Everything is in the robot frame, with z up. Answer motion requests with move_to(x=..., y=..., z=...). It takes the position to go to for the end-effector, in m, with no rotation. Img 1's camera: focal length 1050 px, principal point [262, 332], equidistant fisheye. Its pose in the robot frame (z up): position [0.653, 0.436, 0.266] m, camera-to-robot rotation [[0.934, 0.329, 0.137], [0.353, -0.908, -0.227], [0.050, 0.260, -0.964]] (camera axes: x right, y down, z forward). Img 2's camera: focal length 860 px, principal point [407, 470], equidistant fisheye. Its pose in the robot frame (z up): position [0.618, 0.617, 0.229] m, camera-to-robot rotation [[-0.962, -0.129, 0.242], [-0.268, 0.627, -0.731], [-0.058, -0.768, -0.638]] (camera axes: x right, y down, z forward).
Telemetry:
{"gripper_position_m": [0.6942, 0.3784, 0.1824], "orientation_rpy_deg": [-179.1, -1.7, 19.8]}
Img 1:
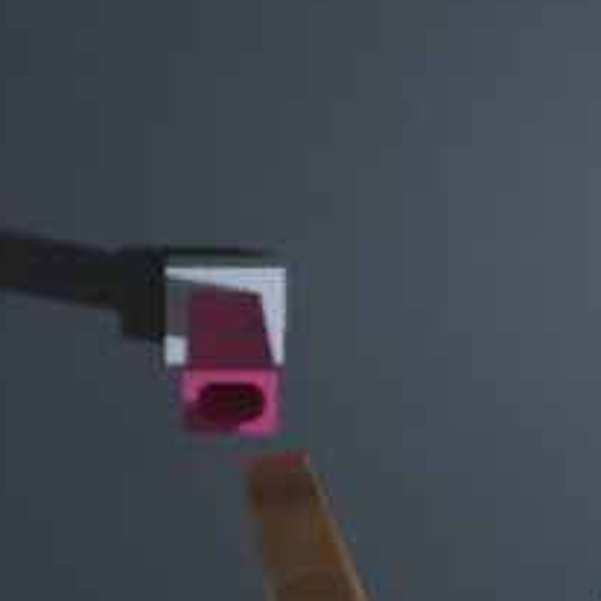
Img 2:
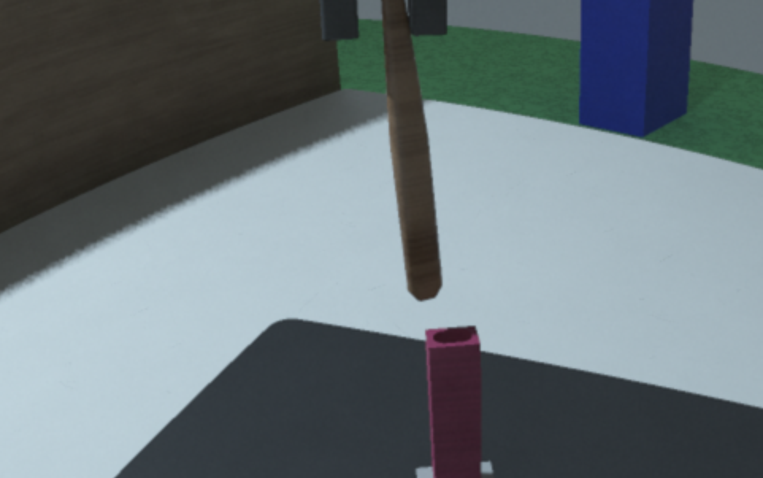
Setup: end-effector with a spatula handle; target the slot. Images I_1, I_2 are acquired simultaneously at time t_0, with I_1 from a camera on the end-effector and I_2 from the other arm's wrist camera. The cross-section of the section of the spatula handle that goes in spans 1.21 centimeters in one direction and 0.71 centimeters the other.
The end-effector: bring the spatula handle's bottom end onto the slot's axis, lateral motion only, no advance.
move_to(x=0.6845, y=0.3829, z=0.1824)
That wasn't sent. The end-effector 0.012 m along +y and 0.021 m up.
move_to(x=0.6942, y=0.3904, z=0.2034)
